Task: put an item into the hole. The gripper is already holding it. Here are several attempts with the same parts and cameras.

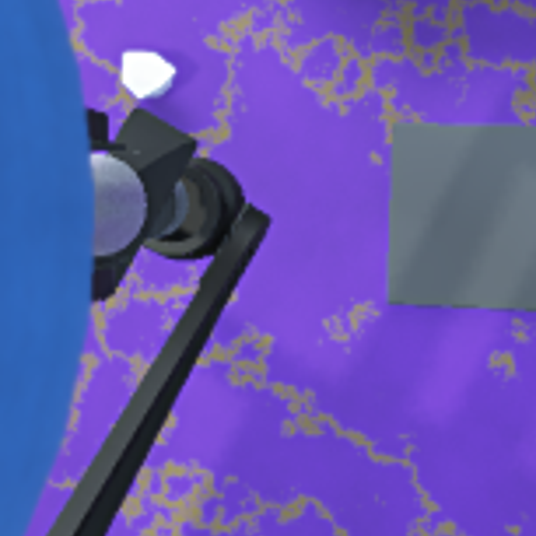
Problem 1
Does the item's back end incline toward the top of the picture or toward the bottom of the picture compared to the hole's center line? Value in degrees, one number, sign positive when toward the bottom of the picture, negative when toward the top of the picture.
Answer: 0

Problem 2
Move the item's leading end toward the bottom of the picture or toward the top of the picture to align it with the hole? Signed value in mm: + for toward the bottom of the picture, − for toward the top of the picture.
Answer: 1.2
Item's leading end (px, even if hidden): [155, 203]
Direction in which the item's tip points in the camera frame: [0.18, -0.02, 0.98]

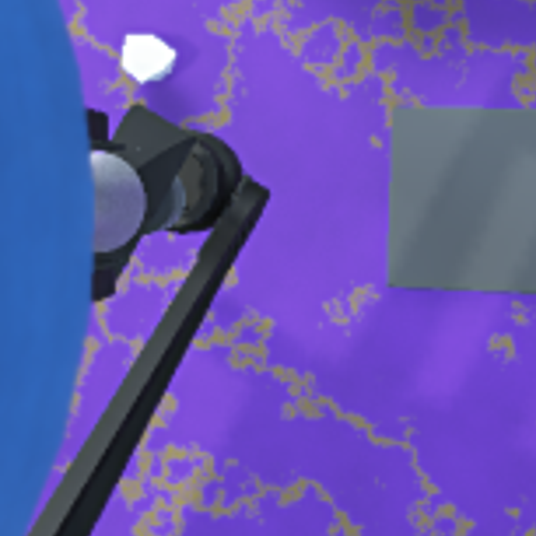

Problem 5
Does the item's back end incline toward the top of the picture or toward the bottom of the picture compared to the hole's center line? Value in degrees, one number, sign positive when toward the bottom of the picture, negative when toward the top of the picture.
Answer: 1

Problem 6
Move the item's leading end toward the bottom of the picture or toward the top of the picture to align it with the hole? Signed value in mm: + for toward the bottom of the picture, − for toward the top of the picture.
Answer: -3.6
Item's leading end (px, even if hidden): [152, 198]
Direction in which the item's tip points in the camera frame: [0.17, -0.03, 0.98]

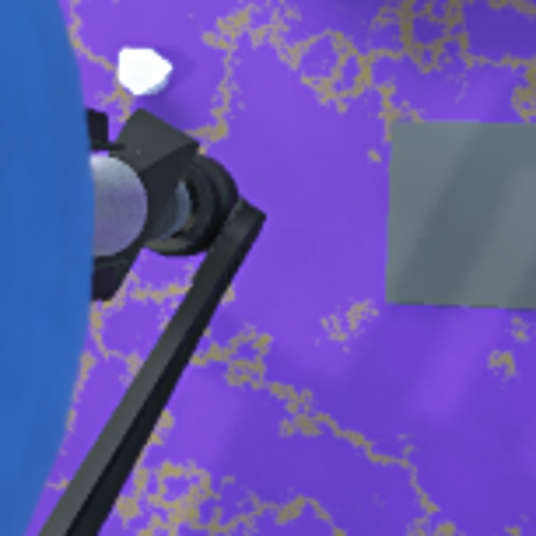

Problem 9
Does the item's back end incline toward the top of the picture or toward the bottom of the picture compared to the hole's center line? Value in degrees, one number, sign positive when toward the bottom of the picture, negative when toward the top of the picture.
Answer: 0

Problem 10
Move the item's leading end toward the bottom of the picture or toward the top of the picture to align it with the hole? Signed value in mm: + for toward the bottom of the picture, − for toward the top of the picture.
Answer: 0.0
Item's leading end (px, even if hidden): [157, 204]
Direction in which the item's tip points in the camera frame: [0.19, -0.01, 0.98]

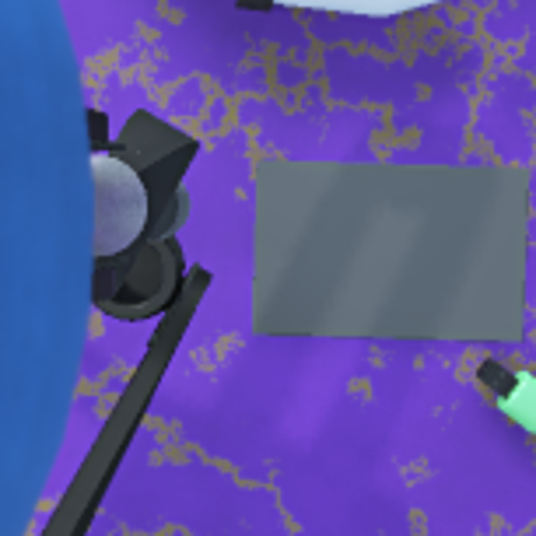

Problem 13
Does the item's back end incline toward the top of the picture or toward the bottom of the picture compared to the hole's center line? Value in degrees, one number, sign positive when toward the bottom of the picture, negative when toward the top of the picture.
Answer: -1

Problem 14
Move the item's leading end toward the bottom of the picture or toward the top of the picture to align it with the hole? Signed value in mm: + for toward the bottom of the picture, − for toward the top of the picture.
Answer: 14.1
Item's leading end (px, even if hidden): [157, 204]
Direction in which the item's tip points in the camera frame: [0.19, -0.01, 0.98]

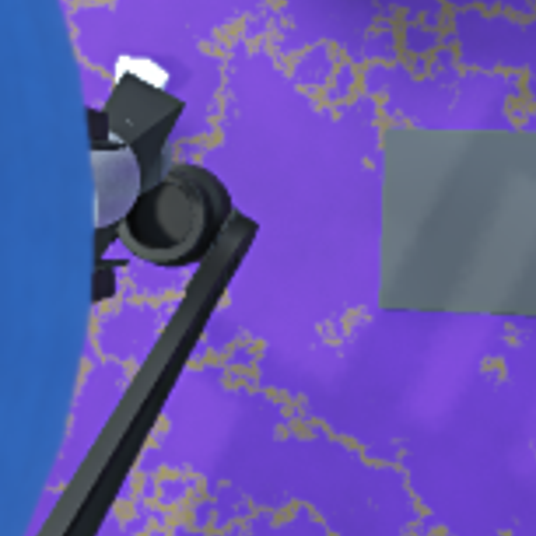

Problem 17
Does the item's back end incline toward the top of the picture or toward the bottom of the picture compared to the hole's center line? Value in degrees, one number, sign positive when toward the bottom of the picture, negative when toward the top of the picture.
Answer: 7

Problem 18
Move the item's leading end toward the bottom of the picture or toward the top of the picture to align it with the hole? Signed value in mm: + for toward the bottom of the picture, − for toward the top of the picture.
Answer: 11.9
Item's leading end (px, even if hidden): [138, 154]
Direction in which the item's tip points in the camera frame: [0.13, -0.14, 0.98]

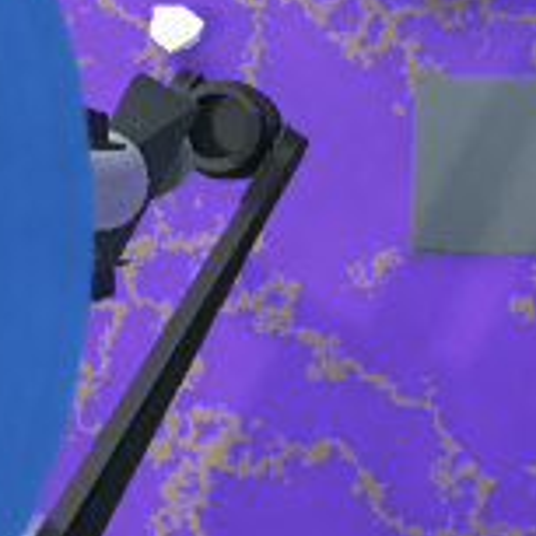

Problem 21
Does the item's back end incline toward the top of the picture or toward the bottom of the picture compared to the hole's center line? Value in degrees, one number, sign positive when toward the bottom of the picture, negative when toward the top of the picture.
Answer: 7

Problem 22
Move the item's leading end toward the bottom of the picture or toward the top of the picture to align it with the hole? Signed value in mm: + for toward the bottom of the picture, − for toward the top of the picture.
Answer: -7.2
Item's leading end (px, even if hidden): [161, 158]
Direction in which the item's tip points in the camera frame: [0.21, -0.13, 0.97]

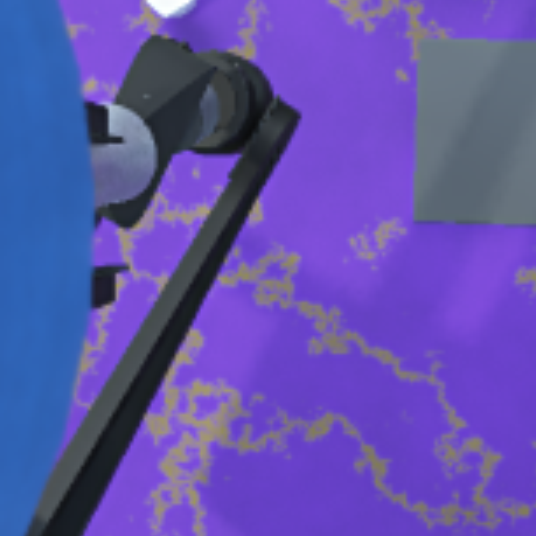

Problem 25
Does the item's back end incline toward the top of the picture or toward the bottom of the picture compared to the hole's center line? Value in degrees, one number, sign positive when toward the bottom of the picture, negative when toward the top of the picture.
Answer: 13

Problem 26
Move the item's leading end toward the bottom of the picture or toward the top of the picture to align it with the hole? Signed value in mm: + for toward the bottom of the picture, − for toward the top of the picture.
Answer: -1.8
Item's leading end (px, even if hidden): [187, 107]
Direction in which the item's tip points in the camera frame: [0.29, -0.27, 0.92]

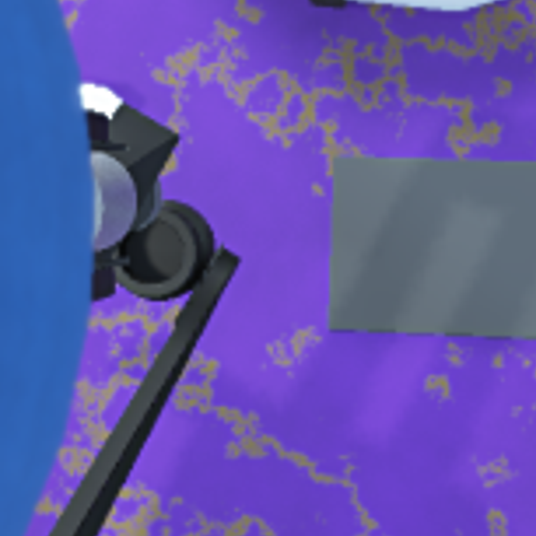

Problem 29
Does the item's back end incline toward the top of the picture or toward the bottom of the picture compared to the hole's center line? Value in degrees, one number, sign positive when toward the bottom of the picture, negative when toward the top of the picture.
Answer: 1

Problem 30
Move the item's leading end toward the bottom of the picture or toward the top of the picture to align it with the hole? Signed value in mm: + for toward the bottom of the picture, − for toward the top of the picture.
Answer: 11.8
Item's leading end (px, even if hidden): [129, 196]
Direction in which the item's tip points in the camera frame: [0.10, -0.03, 0.99]
